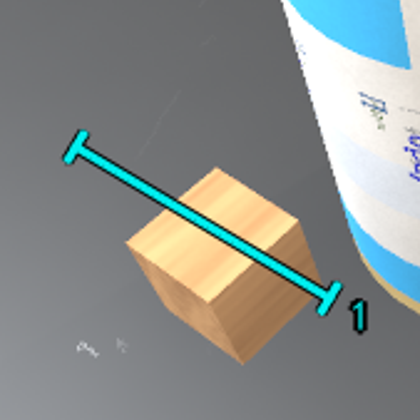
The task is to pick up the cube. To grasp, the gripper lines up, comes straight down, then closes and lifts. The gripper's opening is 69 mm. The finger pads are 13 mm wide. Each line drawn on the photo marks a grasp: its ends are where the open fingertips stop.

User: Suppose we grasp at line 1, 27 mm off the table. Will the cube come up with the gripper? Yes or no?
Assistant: No
